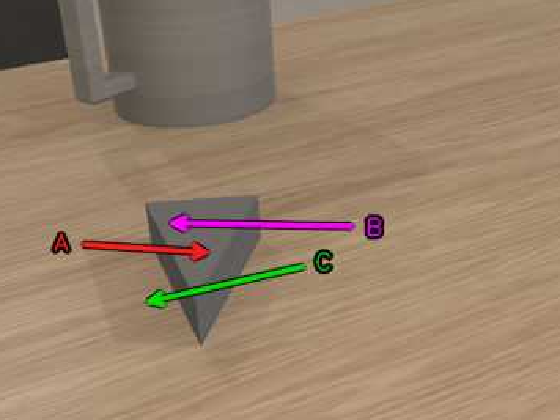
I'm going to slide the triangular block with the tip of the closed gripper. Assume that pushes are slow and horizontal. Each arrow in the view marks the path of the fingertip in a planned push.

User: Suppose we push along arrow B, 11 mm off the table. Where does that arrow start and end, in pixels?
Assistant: From [351, 226] to [172, 222]

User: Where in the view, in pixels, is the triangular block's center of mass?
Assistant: [202, 249]

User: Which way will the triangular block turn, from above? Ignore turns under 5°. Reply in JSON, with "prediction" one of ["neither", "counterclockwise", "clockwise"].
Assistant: {"prediction": "counterclockwise"}
